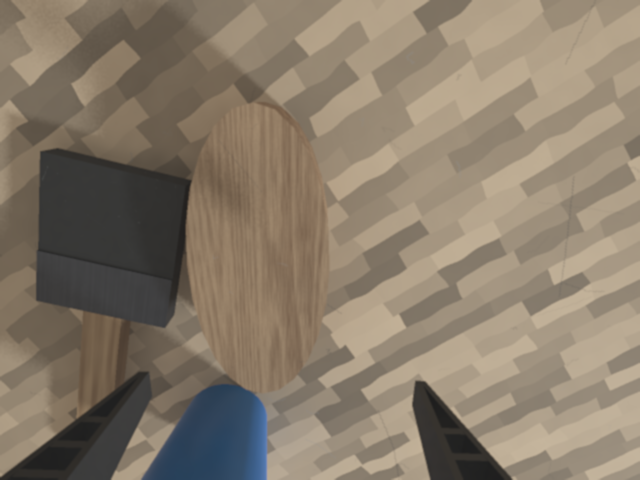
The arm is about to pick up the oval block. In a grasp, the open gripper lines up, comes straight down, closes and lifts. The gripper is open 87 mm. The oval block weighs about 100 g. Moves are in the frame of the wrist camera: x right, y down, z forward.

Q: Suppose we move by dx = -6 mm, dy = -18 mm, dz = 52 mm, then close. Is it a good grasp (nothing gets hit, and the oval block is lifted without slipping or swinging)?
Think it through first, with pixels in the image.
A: Open fingertips: (184, 305) and (373, 311)
Their height above the table: 17 mm
Way in: clear.
The fingers overlap it by 14 mm from their tips.
Width at the pads: 53 mm
Once gripped, the pads press on it about 10° from head-on.
Weight: about 100 g
Center of mass: (263, 252), 26 mm horizontally from the middle of where it's gripped
The pads can hold that.
Answer: Yes.
